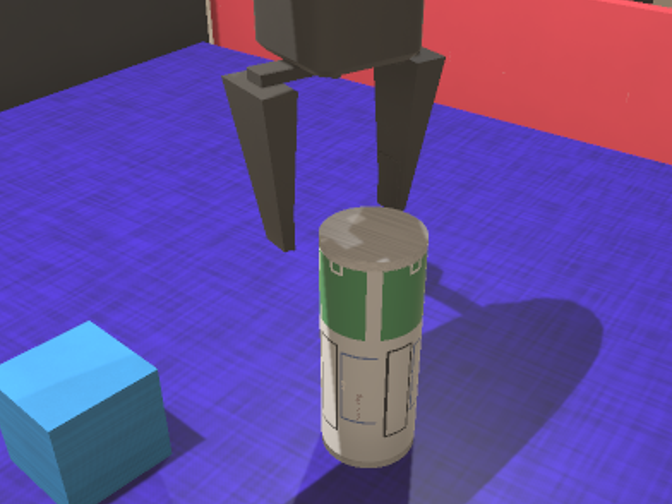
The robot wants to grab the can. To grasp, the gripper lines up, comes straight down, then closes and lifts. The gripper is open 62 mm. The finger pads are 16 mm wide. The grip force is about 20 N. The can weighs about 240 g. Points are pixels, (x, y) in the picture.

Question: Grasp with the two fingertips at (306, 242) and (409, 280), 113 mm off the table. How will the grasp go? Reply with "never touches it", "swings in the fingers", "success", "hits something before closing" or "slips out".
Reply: hits something before closing
